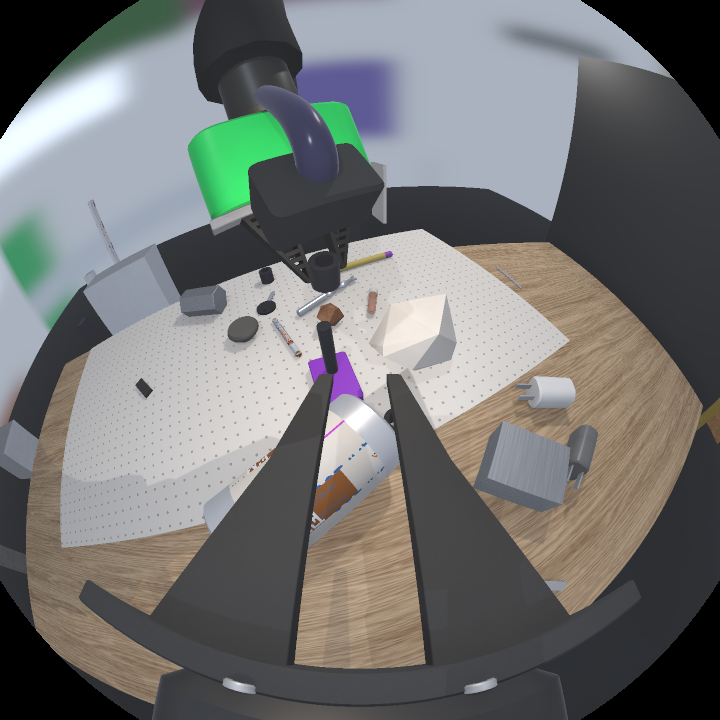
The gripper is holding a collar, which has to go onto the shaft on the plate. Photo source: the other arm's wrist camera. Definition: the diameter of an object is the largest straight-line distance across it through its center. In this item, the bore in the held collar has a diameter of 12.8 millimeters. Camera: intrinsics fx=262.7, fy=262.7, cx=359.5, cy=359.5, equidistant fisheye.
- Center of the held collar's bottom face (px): (325, 282)
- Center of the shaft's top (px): (323, 325)
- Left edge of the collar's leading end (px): (311, 284)
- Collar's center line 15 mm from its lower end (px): (324, 265)
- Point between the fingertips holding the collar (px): (325, 274)
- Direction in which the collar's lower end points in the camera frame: [-0.03, 0.50, 0.87]
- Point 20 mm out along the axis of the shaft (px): (319, 305)
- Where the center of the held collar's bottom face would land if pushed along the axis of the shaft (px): (332, 324)
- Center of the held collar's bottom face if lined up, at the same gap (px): (316, 284)

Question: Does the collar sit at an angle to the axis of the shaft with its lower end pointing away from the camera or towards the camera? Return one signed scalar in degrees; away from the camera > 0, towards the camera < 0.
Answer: 10

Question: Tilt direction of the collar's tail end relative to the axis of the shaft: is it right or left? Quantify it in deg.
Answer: Right, 2°
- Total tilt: 11°
